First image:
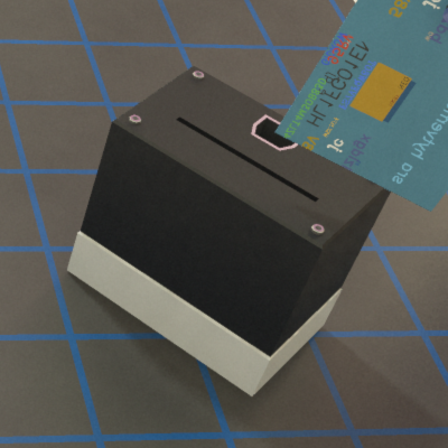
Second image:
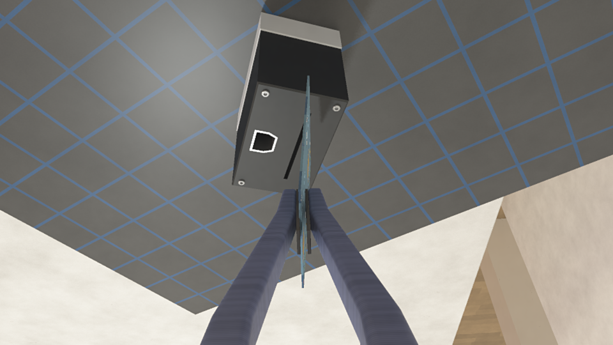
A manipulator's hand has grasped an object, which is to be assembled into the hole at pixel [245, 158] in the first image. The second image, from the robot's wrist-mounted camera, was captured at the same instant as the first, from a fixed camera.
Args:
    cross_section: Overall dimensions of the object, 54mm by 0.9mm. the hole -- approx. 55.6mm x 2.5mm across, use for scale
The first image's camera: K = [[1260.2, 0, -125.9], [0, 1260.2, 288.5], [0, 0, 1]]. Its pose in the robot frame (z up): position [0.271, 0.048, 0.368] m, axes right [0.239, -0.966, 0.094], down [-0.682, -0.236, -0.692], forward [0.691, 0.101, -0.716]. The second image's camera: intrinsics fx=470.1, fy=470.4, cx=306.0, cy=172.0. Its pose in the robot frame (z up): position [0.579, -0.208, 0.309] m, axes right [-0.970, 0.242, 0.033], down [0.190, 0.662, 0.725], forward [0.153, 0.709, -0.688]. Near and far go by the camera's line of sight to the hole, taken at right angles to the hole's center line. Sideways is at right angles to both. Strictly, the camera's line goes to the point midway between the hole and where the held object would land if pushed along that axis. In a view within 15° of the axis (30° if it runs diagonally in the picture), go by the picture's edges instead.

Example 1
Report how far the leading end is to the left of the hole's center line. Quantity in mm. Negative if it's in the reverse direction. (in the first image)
-32.6
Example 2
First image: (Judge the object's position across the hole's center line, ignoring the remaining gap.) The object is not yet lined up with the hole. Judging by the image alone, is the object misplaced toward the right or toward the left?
Toward the right
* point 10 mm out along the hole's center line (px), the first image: (254, 135)
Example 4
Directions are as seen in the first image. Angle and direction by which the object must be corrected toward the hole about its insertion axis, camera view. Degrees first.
17° clockwise
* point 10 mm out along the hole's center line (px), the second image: (296, 160)
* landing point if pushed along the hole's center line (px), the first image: (335, 206)
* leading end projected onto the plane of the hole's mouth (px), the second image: (308, 104)
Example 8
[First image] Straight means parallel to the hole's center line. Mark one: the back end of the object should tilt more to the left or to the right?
left
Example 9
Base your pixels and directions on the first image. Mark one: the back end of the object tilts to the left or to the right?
right
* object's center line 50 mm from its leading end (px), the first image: (440, 44)
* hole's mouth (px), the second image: (296, 148)
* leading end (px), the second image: (309, 122)
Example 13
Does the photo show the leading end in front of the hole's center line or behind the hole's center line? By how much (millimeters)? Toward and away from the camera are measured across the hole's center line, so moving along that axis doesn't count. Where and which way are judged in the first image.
in front, 7.2 mm
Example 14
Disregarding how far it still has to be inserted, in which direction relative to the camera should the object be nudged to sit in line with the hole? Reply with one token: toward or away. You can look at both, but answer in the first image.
away
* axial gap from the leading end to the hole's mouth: 15.0 mm
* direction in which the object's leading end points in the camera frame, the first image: [-0.25, 0.67, 0.70]
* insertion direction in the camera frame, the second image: [-0.03, -0.73, 0.69]
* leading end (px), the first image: (352, 171)
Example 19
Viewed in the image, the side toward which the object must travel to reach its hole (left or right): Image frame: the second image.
Left
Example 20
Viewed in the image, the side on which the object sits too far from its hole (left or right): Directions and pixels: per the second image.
Right
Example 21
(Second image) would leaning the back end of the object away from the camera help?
yes
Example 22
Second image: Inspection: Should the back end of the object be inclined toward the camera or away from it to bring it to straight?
The back end should be inclined 8° away from the camera.
